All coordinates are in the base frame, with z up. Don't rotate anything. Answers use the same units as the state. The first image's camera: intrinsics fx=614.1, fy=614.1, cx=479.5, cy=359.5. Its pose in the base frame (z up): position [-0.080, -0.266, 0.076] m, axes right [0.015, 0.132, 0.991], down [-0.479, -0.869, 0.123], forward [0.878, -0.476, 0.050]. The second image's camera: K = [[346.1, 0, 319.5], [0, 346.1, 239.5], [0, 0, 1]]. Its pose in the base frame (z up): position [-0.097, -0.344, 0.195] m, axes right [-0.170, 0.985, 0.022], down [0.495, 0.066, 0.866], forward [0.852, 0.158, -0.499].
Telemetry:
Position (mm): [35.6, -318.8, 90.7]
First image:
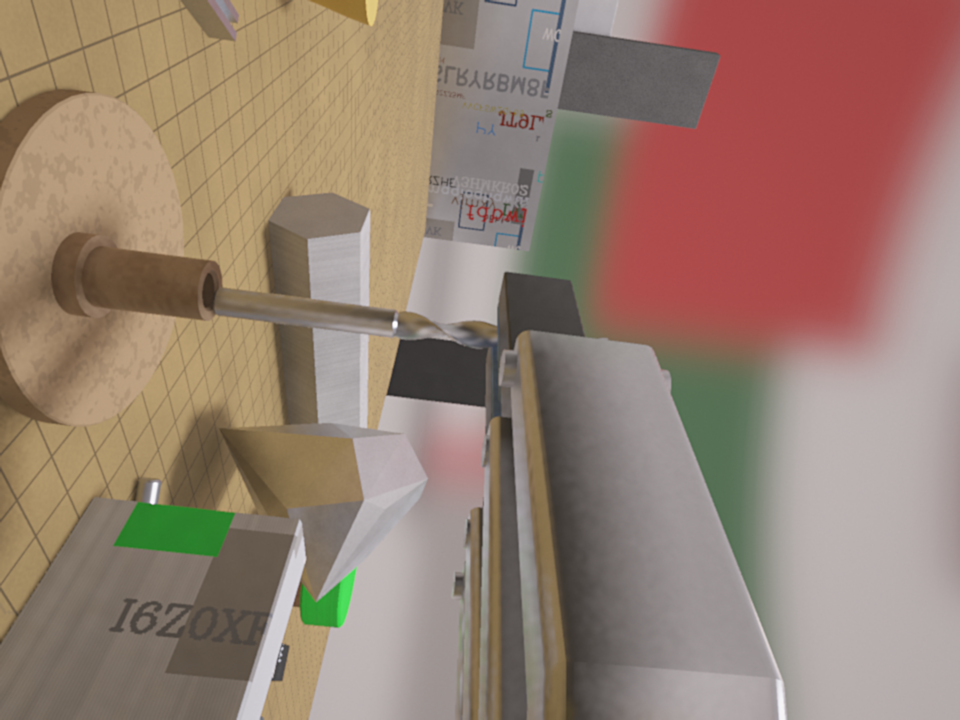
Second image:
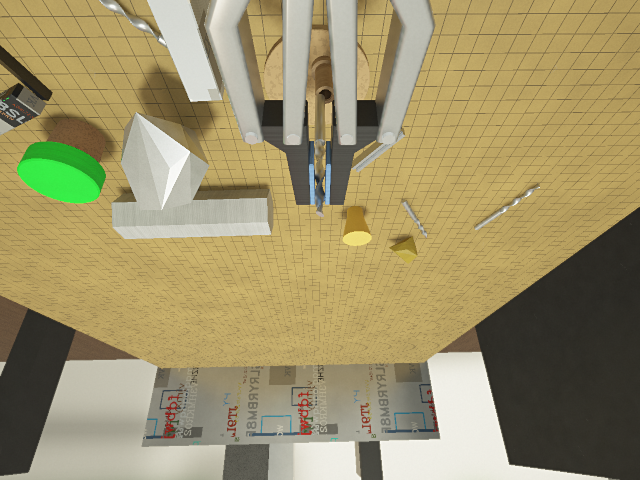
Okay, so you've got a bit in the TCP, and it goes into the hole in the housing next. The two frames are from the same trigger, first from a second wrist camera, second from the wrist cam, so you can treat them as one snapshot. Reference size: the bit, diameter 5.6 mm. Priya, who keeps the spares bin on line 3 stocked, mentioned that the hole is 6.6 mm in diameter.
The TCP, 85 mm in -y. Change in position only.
[0.0, -85.0, 0.0]
